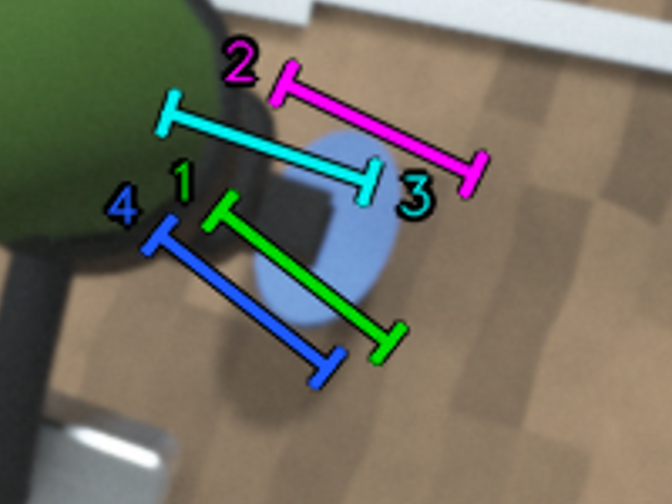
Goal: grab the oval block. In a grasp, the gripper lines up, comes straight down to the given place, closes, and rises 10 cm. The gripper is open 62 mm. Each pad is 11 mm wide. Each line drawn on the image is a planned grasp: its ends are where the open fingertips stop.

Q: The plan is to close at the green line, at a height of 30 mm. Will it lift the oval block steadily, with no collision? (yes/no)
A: yes
